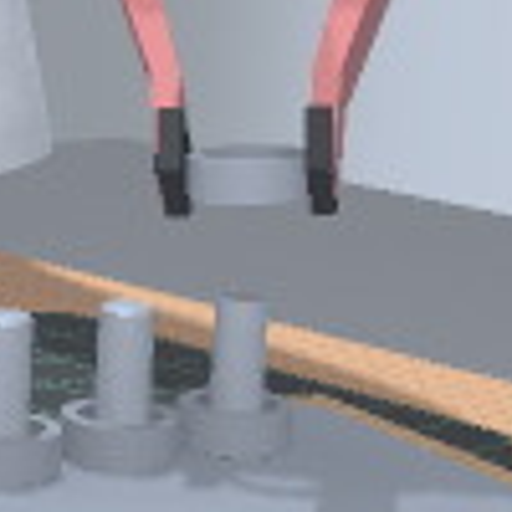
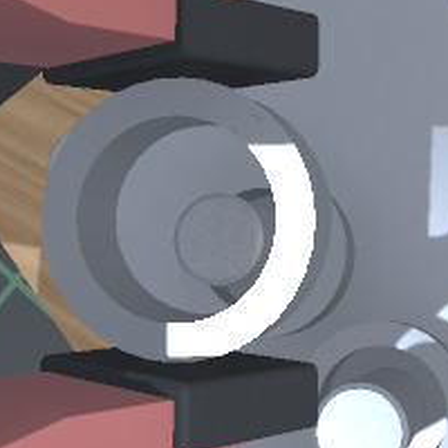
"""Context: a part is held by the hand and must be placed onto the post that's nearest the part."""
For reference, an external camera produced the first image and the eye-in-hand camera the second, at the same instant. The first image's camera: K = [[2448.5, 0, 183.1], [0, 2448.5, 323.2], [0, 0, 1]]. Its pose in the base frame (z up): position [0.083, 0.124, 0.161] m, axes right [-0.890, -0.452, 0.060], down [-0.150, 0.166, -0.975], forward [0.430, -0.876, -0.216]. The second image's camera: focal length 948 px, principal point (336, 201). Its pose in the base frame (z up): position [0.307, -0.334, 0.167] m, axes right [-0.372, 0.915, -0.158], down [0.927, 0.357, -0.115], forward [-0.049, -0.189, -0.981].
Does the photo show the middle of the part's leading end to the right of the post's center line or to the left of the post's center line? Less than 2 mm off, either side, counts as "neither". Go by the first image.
neither

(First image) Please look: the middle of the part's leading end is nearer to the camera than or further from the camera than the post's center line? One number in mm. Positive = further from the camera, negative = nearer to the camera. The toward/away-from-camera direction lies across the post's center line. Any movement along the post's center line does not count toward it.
-5.7

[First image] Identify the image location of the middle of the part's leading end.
(248, 196)

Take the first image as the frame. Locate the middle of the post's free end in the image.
(243, 296)

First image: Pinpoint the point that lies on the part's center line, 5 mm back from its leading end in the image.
(248, 174)

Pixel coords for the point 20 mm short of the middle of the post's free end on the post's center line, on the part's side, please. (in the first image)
(248, 209)

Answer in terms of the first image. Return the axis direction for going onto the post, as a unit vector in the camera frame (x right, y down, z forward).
[-0.06, 0.97, 0.22]

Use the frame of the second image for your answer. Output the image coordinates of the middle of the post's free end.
(216, 238)

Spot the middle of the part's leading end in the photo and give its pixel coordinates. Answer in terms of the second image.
(205, 219)

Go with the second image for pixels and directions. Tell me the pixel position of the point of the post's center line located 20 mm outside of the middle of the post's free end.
(165, 224)

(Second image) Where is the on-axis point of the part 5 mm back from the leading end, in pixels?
(190, 219)

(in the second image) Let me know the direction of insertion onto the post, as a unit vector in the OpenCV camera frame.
[0.16, 0.11, 0.98]

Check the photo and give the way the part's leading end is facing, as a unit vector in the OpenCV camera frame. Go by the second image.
[0.16, 0.02, 0.99]

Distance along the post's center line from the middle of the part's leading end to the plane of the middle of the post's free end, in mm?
23.9 mm

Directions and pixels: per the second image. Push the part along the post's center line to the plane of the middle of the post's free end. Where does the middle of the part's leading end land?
(259, 237)

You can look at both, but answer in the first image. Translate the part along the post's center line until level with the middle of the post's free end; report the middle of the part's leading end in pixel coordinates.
(241, 301)
